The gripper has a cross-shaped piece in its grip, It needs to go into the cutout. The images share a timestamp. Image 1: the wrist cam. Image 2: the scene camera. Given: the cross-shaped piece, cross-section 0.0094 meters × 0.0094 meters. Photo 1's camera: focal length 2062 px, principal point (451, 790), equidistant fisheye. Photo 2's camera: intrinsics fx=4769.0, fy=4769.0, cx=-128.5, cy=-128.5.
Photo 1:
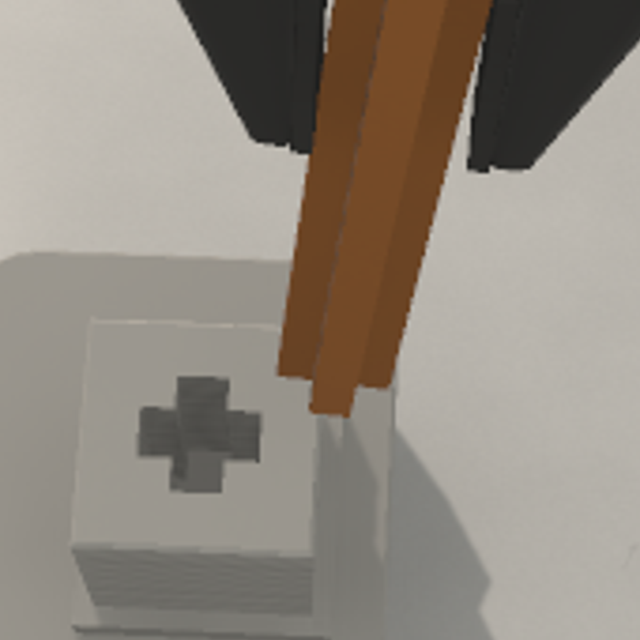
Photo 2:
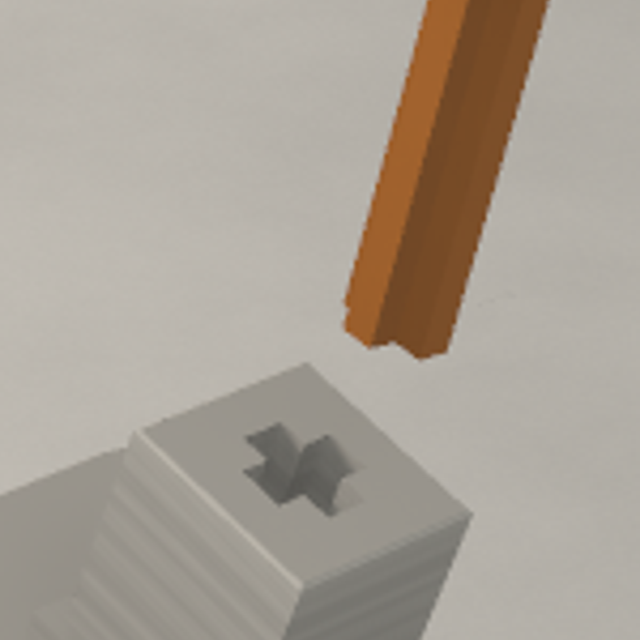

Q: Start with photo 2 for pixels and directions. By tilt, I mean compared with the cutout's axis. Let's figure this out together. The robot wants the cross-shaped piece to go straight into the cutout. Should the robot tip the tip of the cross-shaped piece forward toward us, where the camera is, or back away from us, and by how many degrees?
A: Back away from us, 7 degrees.
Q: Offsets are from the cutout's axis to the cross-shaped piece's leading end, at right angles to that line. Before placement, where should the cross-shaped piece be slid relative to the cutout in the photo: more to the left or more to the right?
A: It should be slid more to the left.
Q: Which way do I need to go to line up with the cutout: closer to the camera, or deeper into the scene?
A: Closer to the camera.
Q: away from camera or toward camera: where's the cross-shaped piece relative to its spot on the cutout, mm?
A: away from camera, 11.7 mm
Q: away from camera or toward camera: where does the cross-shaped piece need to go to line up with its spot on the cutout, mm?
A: toward camera, 11.7 mm
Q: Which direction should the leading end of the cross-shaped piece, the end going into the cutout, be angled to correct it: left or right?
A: left
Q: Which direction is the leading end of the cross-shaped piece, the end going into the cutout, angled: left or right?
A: right
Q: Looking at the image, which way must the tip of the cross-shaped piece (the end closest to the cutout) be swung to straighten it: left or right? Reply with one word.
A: left
